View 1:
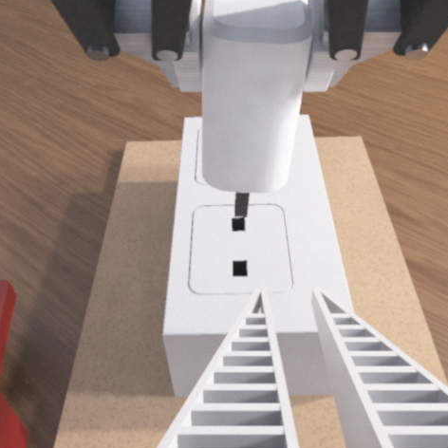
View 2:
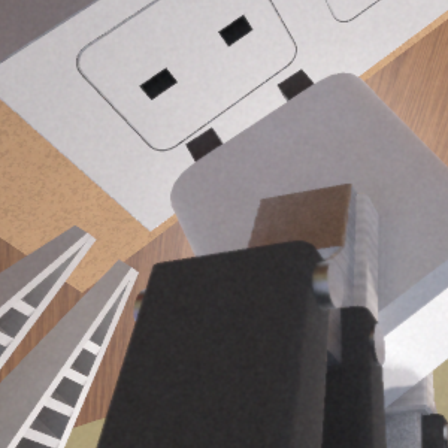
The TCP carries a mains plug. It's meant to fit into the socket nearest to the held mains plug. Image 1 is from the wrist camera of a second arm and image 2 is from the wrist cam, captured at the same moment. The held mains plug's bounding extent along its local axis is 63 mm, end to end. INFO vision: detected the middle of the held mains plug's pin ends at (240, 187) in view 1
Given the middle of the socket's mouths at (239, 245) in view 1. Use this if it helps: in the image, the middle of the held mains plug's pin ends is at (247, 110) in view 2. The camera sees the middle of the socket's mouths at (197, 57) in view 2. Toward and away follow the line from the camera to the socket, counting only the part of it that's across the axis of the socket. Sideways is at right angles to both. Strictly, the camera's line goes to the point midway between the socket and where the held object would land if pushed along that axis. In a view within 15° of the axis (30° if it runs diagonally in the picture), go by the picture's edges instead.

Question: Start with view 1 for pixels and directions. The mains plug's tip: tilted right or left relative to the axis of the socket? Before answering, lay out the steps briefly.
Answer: Tip at (240, 187)
50 mm back along its center line: (253, 42)
If it were straight, that would be at (240, 38)
The difference has a component of 13.2 px right
At about 3.9 px/mm, that's 13.2 / 3.9 = 3.4 mm
Its tail end leans asin(3.4 / 50) = 4° that way, so its tip points left
Answer: left
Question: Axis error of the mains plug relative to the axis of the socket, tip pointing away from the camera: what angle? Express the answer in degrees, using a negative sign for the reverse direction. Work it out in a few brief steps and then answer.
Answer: If it were straight, the mains plug would be seen about 50° from end-on
It's seen about 47° from end-on
Its tail end leans 50 - 47 = 3° toward the camera, so its tip points away from the camera
Answer: 3
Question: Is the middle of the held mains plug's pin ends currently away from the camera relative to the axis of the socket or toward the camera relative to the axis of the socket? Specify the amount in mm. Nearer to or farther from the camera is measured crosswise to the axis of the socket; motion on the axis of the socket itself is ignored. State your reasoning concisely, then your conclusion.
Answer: View 1: tip at (240, 187), socket at (239, 245)
View 2: tip at (247, 110), socket at (197, 57)
Let g be the gap along the axis, d the offset away from view 1's camera, and s the offset to the right in view 1
s ≈ 0.7 mm
In view 1 it looks 19.2 mm out along the axis: 0.68 g + 0.73 d = 19.2
In view 2 it looks 1.1 mm across the axis (right is positive): 1.0 d - 0.06 s = 1.1
Solving: g = 27.0 mm, d = 1.1 mm
Answer: away, 1.1 mm
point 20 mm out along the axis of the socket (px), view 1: (238, 204)
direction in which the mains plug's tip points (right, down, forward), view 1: [-0.04, 0.68, 0.73]
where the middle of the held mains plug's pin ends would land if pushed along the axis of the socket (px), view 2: (203, 56)
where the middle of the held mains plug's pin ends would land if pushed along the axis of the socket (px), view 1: (241, 243)
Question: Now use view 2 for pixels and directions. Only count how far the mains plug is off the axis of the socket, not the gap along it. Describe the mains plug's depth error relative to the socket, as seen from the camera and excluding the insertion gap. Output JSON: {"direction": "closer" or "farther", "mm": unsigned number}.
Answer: {"direction": "farther", "mm": 0.7}
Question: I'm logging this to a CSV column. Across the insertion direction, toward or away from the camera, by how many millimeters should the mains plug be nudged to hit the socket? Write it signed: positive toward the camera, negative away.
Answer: 0.7
